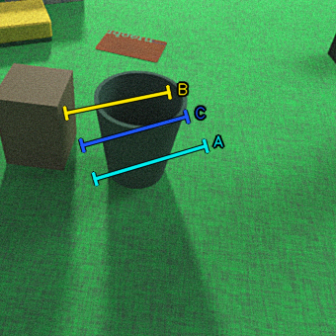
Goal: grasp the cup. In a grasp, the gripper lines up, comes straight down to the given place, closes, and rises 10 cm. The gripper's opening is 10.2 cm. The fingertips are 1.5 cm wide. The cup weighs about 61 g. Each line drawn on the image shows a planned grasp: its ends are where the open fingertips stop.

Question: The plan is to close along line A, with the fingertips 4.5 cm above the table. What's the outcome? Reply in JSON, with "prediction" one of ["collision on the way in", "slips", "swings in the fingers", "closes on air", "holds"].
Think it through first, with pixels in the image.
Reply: Open fingertips: (95, 178) and (205, 146)
Way in: clear.
The fingers overlap it by 4.0 cm from their tips.
They meet a corner or a slope.
That's too steep for friction to hold.
Answer: {"prediction": "slips"}
